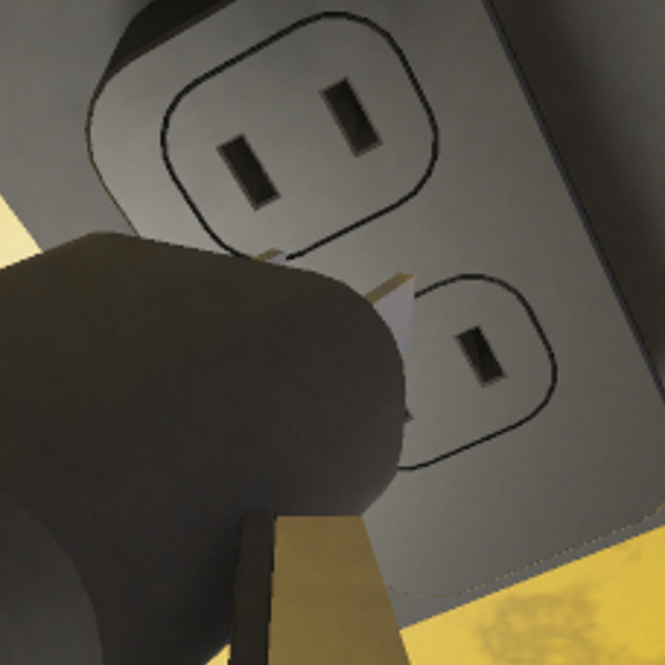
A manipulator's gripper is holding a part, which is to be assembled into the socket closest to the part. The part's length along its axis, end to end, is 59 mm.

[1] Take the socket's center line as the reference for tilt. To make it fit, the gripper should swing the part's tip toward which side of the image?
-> Left
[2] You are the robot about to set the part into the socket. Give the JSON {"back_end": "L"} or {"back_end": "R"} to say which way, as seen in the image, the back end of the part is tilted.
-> {"back_end": "L"}
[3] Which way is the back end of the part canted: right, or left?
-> It's canted left.
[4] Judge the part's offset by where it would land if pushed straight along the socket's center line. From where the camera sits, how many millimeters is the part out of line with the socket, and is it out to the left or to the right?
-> 4.4 mm, to the right
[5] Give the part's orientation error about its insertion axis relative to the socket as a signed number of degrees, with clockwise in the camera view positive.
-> 29°
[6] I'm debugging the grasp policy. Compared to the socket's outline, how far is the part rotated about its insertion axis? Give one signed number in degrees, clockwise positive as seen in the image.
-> 29°
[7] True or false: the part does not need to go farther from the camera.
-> True
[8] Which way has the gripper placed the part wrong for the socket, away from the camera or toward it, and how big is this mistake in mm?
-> Away from the camera, 2.7 mm.
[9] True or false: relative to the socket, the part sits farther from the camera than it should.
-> True
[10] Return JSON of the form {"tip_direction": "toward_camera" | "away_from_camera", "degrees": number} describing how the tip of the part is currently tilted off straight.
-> {"tip_direction": "away_from_camera", "degrees": 8}
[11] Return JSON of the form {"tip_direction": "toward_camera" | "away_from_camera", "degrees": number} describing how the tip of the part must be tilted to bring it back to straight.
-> {"tip_direction": "toward_camera", "degrees": 8}
